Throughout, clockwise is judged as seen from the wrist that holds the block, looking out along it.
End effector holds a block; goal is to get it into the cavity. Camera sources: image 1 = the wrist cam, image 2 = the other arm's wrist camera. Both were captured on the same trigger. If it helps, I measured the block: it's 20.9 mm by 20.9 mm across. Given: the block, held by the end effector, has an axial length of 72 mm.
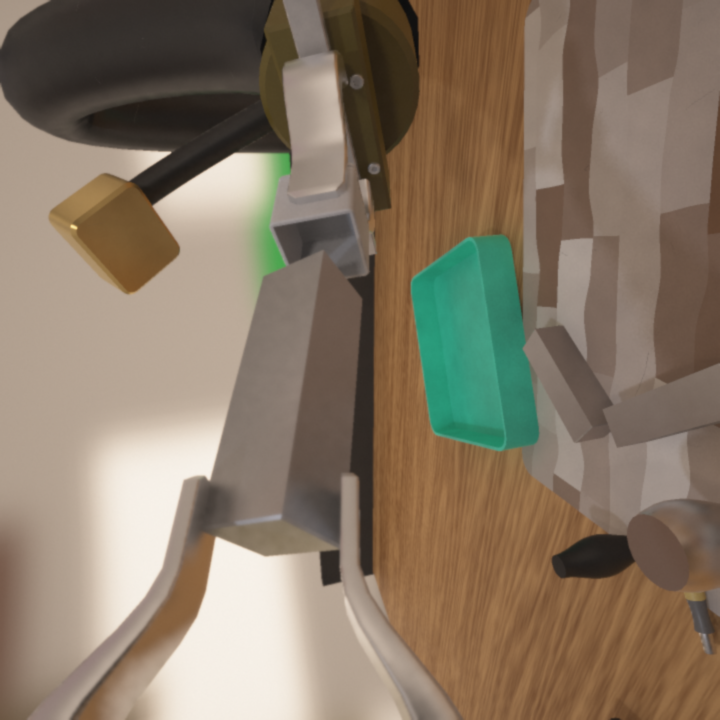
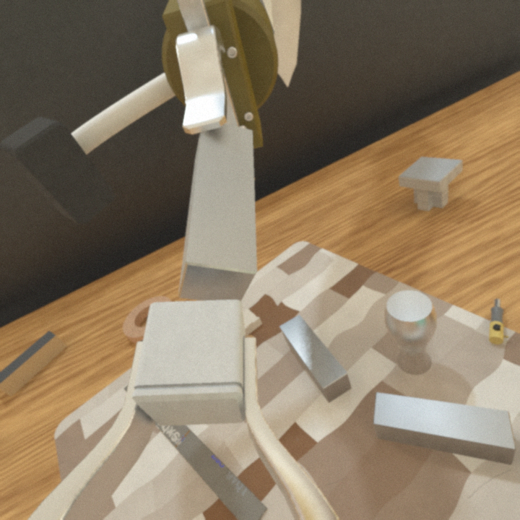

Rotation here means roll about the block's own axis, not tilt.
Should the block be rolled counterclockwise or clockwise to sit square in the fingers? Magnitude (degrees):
Clockwise, 29.8°

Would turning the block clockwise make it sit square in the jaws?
Yes

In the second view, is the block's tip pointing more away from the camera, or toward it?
Toward
